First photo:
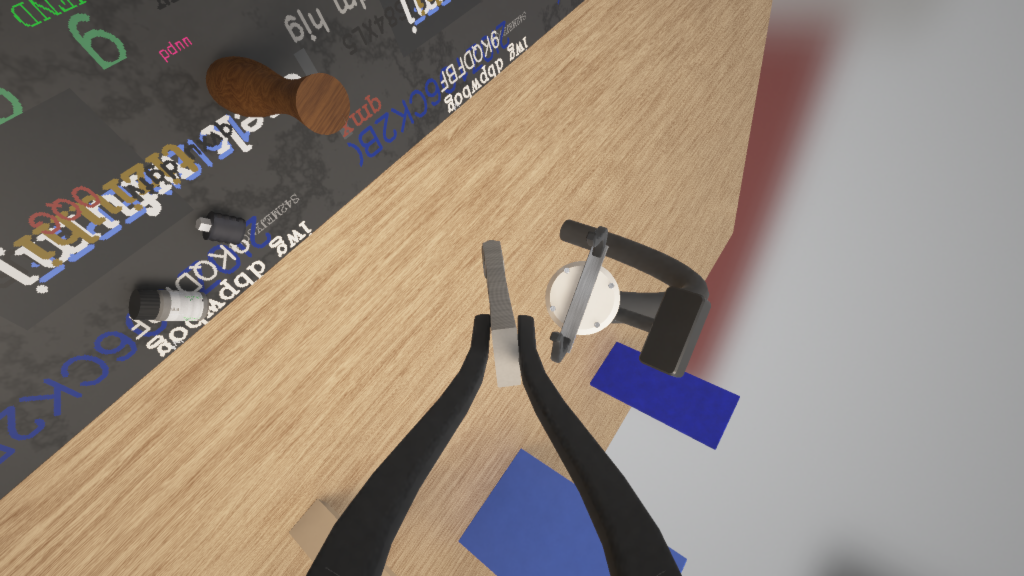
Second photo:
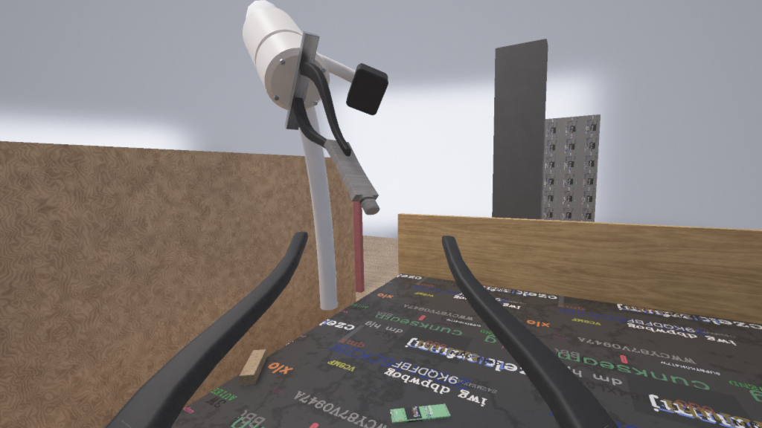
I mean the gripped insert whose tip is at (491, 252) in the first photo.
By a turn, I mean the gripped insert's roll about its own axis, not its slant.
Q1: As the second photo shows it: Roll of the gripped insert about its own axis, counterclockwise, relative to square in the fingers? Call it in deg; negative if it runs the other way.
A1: -6

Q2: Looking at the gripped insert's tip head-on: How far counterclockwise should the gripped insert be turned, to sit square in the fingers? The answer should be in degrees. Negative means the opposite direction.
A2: +6

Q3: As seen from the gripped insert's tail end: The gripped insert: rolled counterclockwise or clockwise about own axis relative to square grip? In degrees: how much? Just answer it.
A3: counterclockwise, 6°
